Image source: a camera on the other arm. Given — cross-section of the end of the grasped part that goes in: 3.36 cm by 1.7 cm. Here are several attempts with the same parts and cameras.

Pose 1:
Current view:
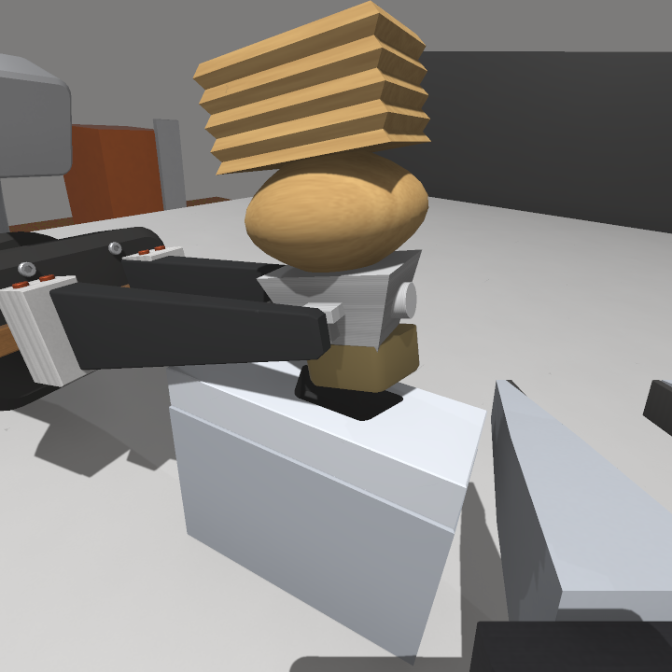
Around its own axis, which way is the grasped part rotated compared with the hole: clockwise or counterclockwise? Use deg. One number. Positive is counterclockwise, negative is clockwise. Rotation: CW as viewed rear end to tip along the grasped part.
0.0

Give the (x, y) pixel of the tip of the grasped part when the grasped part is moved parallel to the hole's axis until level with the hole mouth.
(355, 390)

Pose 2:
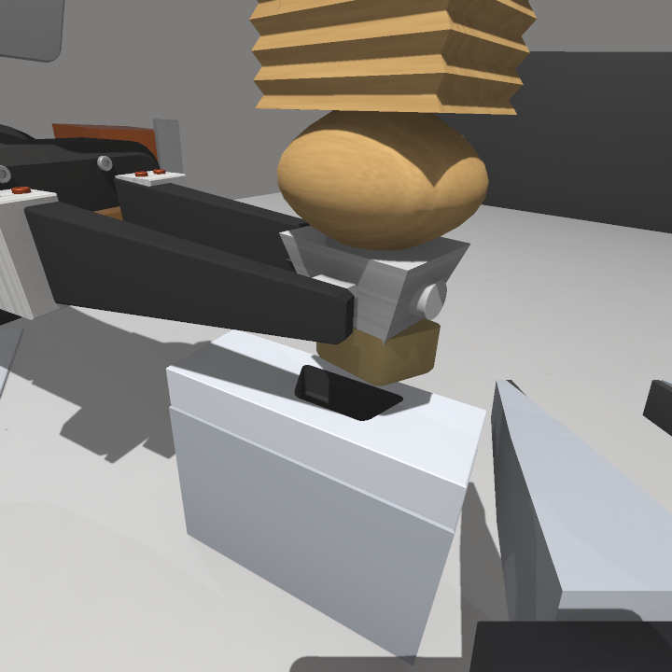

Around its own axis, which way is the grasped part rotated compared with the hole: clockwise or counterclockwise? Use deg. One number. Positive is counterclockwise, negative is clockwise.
-15.8

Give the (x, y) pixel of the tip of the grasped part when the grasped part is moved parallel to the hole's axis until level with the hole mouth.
(359, 400)

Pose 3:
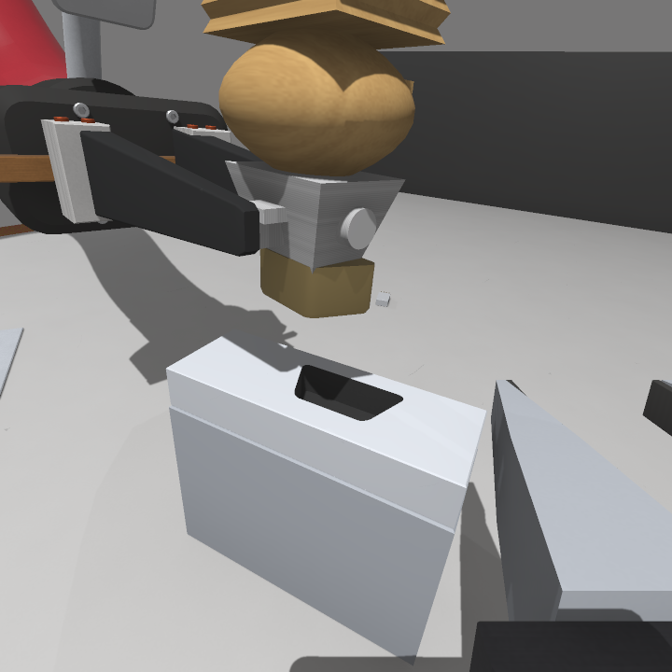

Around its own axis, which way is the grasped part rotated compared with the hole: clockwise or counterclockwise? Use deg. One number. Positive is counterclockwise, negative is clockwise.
-20.9

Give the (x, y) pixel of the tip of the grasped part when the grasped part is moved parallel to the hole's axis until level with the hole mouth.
(303, 378)

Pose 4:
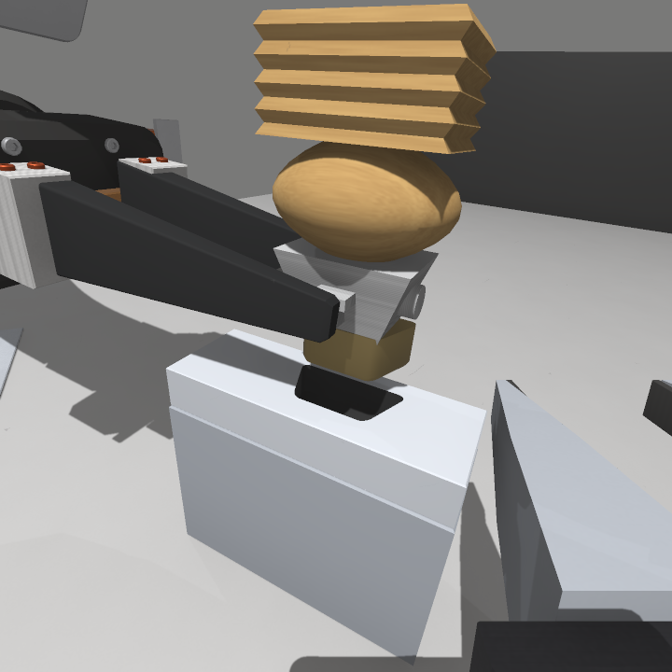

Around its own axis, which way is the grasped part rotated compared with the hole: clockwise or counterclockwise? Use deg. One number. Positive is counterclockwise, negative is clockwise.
0.0

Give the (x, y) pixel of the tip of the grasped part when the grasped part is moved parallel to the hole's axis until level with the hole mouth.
(345, 379)

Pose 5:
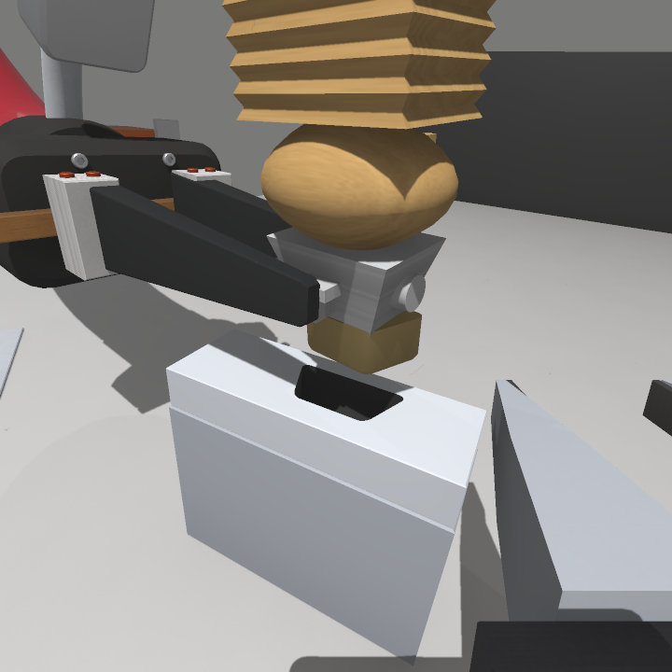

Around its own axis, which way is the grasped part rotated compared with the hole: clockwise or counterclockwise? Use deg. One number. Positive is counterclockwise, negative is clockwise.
-13.7

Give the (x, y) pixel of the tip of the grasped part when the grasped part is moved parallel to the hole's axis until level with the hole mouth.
(349, 384)

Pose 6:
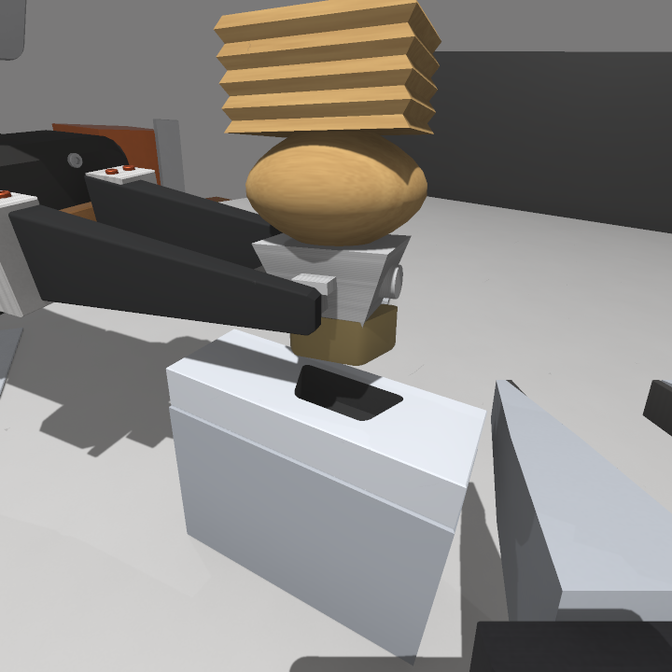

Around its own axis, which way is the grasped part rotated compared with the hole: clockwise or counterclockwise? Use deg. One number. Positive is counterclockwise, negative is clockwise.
4.8

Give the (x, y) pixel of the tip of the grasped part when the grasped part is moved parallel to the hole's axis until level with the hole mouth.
(333, 374)

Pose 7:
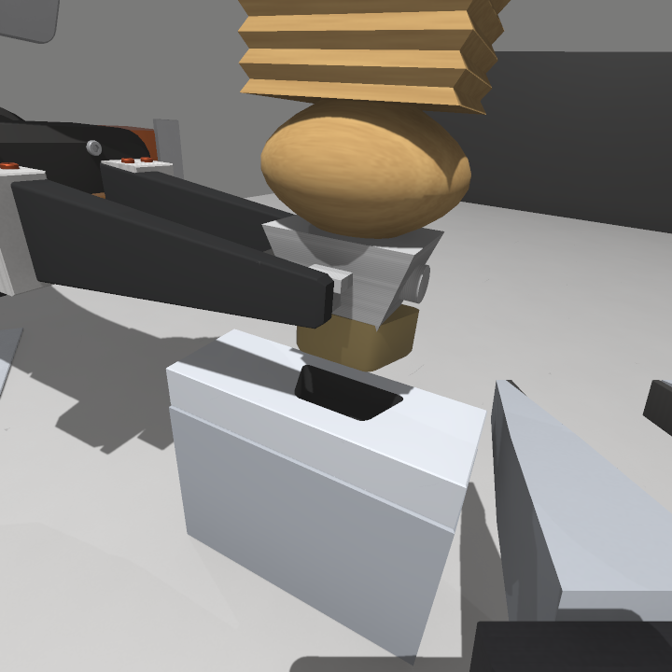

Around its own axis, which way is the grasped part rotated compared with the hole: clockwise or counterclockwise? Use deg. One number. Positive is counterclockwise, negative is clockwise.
0.0

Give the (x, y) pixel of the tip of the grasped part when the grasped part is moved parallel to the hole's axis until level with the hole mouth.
(340, 393)
